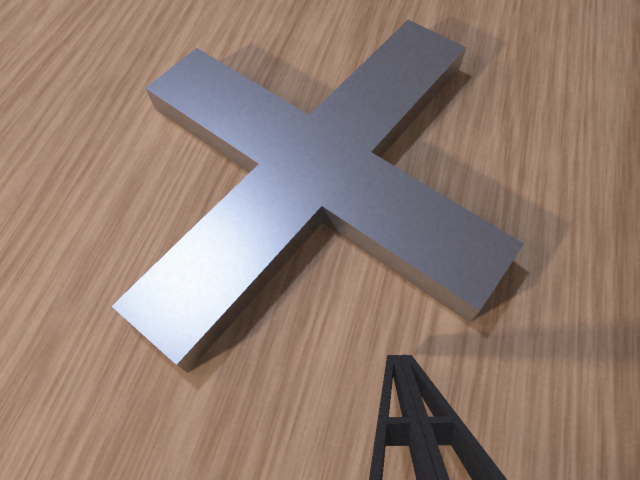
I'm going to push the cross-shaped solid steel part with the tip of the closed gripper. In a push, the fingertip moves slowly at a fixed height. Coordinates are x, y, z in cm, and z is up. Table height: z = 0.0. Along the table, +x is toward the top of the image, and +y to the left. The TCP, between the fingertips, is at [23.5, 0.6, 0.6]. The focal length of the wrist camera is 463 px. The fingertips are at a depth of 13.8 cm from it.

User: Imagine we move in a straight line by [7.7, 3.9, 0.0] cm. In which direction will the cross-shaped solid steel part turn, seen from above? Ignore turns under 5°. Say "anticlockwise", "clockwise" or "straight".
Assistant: clockwise

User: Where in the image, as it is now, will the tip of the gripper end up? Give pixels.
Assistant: [277, 154]

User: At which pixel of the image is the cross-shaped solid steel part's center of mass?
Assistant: [315, 167]
